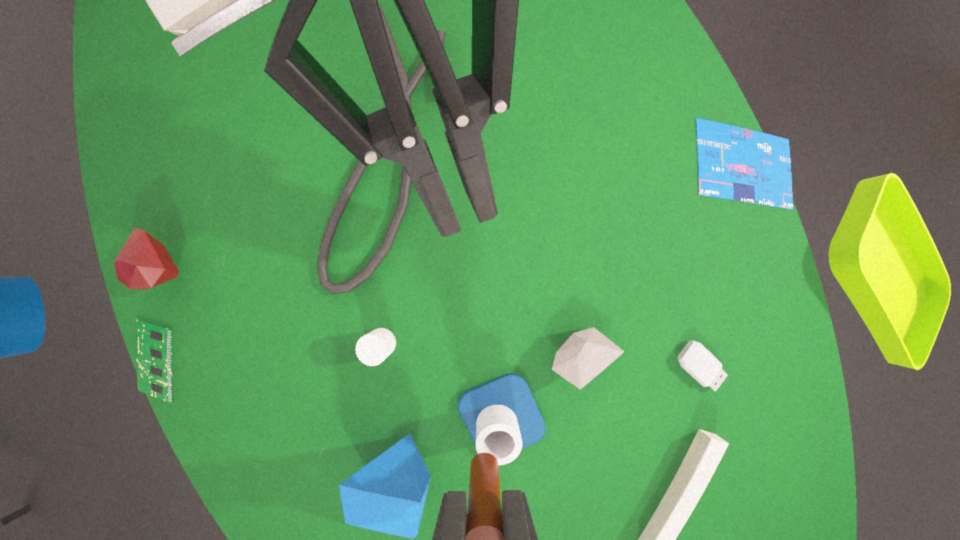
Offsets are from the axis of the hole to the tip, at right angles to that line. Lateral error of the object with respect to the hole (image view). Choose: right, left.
Left
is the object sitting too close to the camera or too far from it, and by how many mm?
too far from the camera, 10.8 mm
